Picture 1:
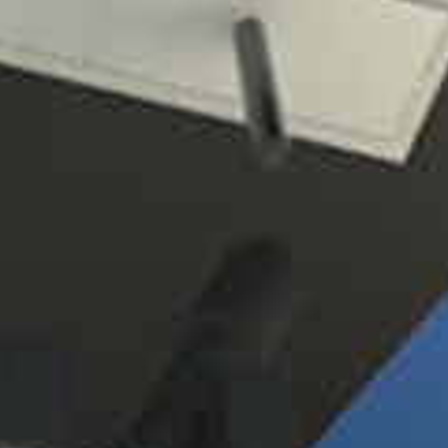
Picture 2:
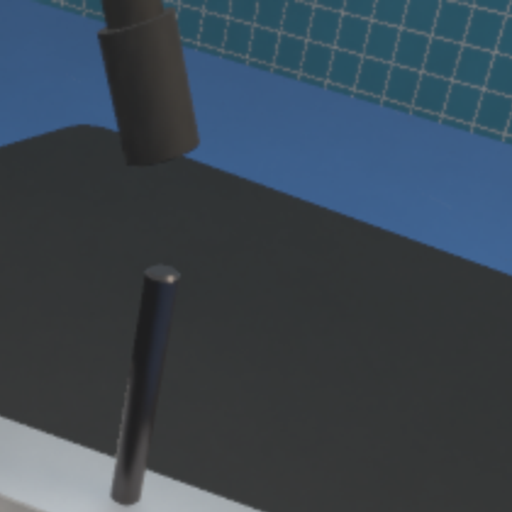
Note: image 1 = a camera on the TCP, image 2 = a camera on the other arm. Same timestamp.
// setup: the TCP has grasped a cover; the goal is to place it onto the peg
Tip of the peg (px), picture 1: [271, 157]
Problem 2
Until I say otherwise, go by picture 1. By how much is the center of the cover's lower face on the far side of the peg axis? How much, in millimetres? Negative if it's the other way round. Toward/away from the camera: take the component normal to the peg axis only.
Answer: 6.1
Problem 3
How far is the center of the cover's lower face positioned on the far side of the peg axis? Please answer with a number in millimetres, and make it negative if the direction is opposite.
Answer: 6.1
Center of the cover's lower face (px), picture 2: [162, 154]
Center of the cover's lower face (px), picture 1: [264, 276]
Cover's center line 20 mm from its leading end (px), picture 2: [135, 21]
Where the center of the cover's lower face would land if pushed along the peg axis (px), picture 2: [142, 283]
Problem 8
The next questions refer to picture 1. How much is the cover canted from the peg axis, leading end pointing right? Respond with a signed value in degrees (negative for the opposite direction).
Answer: 20
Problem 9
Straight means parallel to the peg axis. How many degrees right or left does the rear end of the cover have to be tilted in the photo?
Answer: 20° right.
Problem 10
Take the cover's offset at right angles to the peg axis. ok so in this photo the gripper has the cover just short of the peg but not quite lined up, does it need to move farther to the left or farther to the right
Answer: farther to the right
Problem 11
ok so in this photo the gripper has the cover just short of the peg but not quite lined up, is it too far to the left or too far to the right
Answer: too far to the left
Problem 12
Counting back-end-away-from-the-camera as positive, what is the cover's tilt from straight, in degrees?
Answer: -8 degrees
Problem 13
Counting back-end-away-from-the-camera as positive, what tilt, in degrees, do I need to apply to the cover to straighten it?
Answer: 8 degrees
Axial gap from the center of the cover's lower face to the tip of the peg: 21.7 mm
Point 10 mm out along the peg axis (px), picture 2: [172, 213]
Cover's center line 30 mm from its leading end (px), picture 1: [192, 397]
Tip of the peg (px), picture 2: [163, 270]
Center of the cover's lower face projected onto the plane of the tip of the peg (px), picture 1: [252, 197]
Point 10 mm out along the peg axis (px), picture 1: [277, 191]
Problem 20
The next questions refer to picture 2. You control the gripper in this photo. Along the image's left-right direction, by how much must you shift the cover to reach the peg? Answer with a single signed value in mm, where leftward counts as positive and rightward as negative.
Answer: -3.1 mm
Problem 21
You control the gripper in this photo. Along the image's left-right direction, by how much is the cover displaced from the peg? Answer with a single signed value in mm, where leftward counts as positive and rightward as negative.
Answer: +3.1 mm
